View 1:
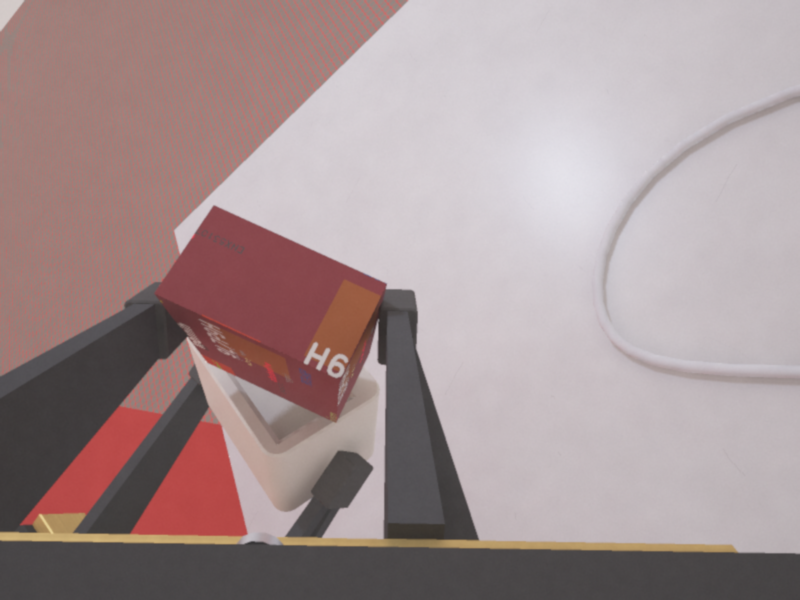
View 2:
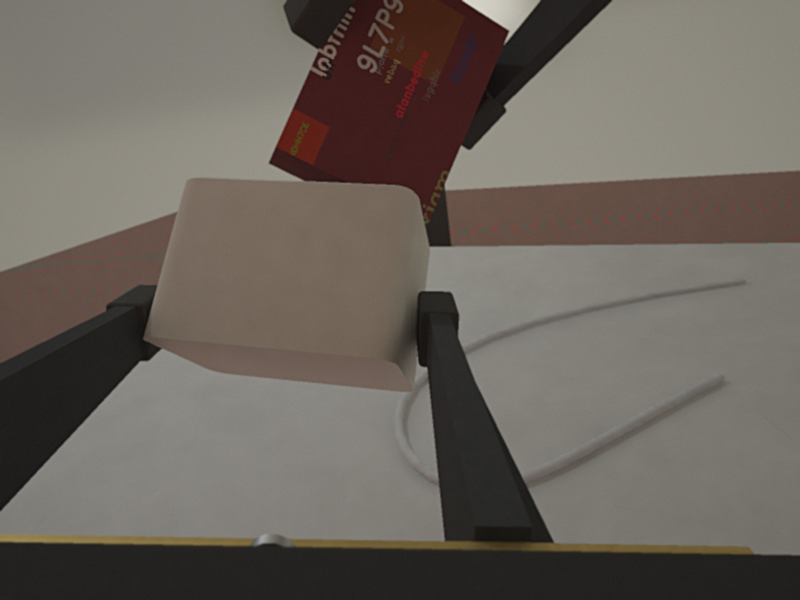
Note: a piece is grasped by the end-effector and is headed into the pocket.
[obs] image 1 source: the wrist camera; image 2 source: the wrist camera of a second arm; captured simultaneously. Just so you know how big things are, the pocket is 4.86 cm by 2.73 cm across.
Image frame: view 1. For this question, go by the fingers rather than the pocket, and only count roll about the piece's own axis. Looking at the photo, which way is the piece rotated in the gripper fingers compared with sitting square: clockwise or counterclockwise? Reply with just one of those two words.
clockwise

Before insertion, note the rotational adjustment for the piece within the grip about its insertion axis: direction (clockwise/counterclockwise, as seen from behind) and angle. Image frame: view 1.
Counterclockwise, 23°

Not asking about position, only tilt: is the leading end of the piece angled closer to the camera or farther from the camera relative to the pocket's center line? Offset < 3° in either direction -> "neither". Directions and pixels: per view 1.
farther

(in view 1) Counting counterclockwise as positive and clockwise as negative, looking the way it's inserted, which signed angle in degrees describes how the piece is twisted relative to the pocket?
30°

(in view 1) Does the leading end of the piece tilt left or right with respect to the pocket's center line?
right

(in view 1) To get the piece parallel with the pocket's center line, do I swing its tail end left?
no

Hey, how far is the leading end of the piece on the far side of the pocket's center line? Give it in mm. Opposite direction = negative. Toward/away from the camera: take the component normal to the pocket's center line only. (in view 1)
-4

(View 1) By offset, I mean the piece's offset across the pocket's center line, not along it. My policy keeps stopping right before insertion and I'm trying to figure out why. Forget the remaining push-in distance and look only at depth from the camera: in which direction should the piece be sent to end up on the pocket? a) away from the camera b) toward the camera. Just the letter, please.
a
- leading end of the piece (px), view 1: [290, 358]
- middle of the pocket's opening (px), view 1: [277, 367]
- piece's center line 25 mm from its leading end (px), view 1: [285, 336]
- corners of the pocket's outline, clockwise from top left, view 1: [210, 340], [276, 308], [348, 395], [279, 437]
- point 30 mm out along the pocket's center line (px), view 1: [269, 312]
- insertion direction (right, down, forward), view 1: [-0.08, 0.66, 0.74]
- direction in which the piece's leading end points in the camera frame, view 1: [-0.12, 0.36, 0.93]
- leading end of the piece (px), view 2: [345, 192]
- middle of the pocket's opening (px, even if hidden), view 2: [321, 215]
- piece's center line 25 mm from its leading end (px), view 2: [377, 118]
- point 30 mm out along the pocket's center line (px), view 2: [337, 128]
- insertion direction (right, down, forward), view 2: [-0.12, 0.94, -0.30]
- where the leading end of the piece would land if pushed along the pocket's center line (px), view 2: [340, 220]
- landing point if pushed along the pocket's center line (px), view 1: [291, 373]
